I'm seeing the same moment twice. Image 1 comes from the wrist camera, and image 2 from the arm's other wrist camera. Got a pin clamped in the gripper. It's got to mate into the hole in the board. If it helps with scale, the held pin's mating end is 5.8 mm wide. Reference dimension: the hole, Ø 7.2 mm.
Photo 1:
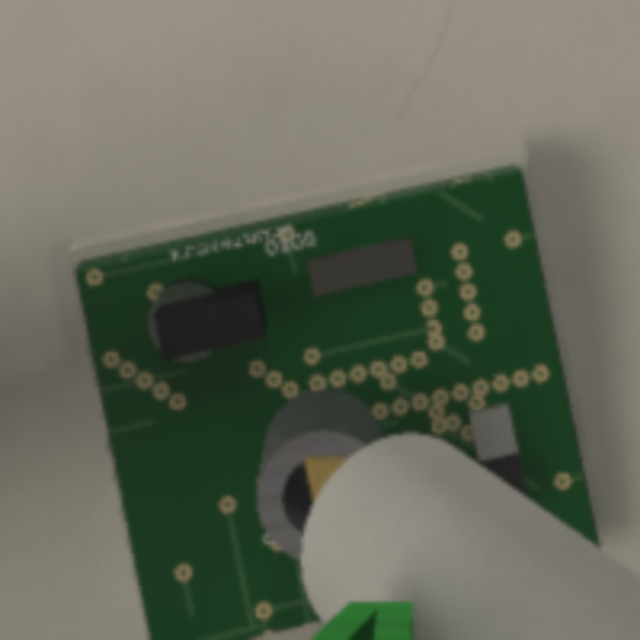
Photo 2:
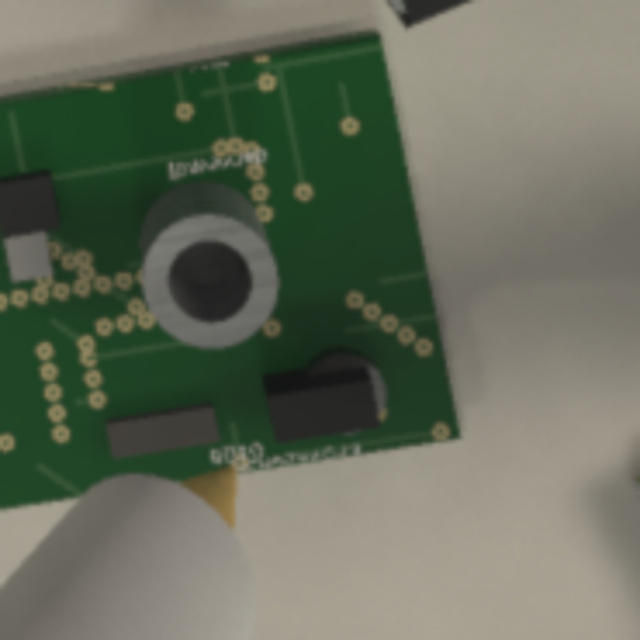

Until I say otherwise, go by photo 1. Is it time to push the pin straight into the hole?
Not yet. Swing the pin's rear end 22° left and 3° farther from the camera, pivoting on its leading end. Move the pin 1 mm right and 9 mm farther from the camera. Then slide it straight in.
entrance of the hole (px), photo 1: (323, 496)
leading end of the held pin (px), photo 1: (310, 460)
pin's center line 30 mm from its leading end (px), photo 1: (488, 621)
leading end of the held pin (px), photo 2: (232, 471)
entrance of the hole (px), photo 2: (210, 281)
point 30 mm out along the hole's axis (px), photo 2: (236, 426)
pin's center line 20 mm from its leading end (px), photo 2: (137, 601)
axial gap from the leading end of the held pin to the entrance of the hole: 16 mm
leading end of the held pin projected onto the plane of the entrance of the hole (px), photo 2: (218, 387)
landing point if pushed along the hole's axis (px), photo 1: (314, 391)
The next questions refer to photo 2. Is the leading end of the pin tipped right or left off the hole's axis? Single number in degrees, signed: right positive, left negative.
22
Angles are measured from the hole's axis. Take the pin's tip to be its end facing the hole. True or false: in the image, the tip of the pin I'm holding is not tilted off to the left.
True
